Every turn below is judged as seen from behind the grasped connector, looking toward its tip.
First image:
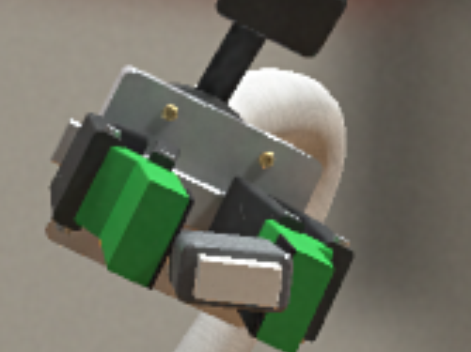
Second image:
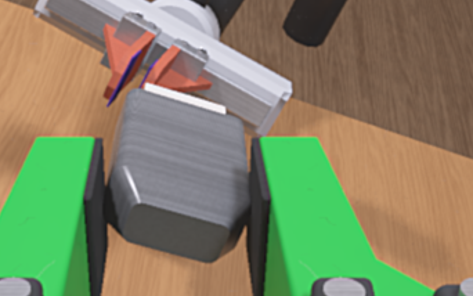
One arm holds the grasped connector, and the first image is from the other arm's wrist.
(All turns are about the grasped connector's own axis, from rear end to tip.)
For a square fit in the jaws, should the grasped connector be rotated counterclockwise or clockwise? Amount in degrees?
counterclockwise, 18°
